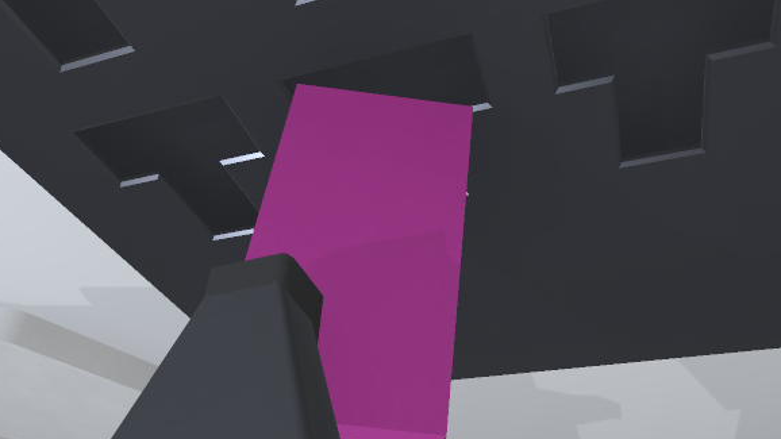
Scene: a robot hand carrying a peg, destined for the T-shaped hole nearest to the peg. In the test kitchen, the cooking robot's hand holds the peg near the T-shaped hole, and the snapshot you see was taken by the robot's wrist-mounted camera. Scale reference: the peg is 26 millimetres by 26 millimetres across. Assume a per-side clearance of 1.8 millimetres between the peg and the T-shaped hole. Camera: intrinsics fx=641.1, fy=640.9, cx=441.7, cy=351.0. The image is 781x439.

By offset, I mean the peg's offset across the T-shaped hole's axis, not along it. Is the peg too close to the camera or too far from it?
Too far
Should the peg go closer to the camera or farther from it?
Closer
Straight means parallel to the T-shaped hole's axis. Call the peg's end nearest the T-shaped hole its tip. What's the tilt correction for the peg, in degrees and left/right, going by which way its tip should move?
2° left
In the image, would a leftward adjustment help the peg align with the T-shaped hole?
No
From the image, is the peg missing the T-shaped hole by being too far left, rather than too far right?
Yes
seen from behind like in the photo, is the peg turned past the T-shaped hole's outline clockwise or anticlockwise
clockwise
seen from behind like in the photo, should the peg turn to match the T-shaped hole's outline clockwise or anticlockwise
anticlockwise
